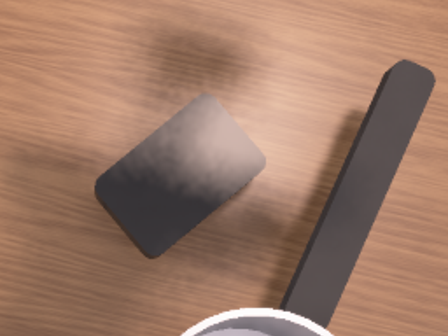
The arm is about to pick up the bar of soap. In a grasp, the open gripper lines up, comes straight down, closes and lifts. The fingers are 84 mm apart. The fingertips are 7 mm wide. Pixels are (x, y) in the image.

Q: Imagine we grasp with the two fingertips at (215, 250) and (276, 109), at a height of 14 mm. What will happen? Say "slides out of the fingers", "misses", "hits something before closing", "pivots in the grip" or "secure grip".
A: slides out of the fingers
